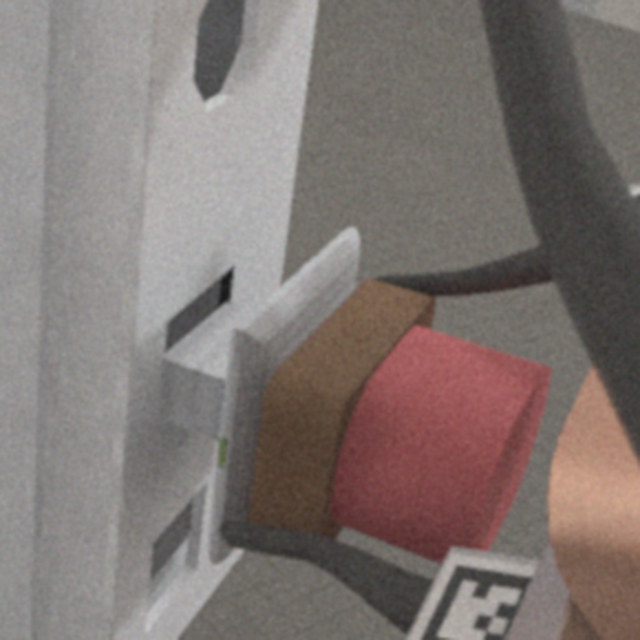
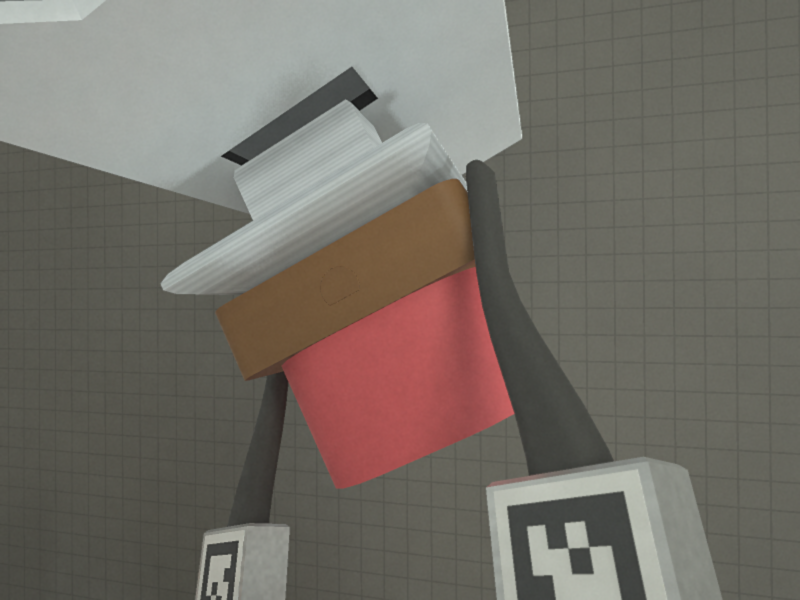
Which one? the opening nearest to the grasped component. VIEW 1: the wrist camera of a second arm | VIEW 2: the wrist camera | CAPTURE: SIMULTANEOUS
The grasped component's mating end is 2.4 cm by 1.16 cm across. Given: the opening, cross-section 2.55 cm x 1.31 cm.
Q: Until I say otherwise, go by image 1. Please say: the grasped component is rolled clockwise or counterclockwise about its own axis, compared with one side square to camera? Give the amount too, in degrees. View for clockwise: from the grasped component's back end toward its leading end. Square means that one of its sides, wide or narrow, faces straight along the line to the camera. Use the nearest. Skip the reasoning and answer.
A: counterclockwise, 33°
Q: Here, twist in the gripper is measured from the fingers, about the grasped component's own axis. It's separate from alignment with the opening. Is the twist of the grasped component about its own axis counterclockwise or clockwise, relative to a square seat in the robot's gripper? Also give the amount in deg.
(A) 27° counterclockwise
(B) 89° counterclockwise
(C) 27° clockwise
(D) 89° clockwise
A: C
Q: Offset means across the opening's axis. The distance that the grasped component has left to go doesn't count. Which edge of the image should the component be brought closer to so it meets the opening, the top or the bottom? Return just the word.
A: top
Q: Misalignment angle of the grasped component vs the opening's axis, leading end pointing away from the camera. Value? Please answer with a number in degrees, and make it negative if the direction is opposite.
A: 1
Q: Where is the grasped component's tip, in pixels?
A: [192, 357]
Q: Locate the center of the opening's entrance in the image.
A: [199, 325]
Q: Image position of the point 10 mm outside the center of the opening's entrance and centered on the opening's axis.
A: [252, 342]
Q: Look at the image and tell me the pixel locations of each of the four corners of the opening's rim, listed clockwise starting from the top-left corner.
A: [167, 321], [235, 264], [227, 328], [161, 390]
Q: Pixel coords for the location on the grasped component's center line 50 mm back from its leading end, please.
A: [478, 456]
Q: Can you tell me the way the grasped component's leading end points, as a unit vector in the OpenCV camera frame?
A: [-0.86, -0.28, 0.42]
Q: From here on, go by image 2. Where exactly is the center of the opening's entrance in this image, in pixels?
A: [302, 126]
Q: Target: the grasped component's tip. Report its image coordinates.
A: [303, 145]
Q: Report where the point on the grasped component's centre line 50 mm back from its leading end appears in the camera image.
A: [426, 404]
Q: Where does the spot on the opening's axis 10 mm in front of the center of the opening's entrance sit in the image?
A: [328, 177]
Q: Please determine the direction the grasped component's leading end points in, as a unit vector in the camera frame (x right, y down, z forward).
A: [-0.43, -0.89, 0.12]
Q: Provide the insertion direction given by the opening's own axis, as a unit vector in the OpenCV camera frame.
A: [-0.45, -0.88, 0.12]
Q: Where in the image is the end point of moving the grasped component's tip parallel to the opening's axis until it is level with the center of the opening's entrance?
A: [302, 143]
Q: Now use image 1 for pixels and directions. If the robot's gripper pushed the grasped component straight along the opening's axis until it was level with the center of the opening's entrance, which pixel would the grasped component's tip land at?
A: [189, 356]
